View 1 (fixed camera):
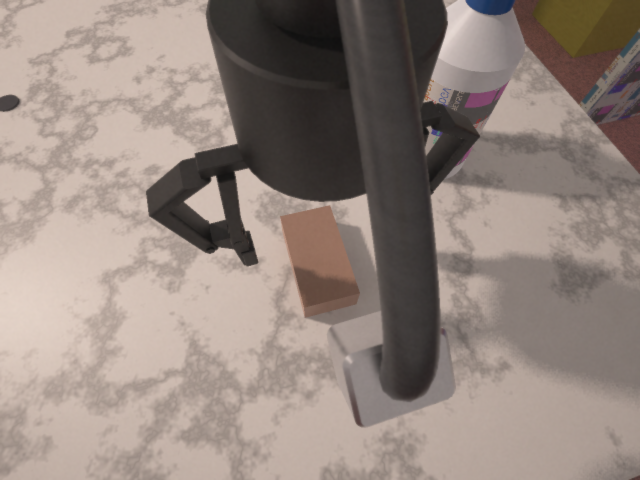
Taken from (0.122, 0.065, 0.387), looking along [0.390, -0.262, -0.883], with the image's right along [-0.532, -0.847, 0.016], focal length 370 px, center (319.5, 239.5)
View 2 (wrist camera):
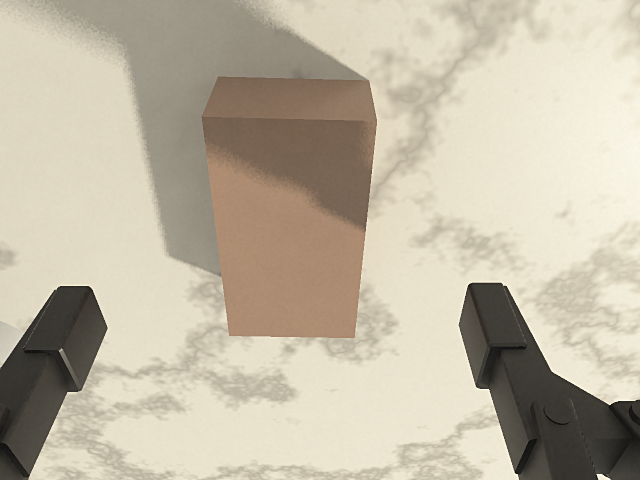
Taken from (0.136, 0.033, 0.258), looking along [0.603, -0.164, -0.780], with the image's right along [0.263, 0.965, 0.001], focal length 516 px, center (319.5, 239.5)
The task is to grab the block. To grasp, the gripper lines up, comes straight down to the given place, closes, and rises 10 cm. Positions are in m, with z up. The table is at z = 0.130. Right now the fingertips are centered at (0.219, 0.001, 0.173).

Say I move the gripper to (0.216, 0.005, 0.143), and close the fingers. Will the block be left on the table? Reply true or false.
false

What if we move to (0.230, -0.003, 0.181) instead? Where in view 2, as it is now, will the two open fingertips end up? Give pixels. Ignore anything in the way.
(99, 367) and (456, 364)

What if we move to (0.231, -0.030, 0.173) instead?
(21, 361) and (349, 358)
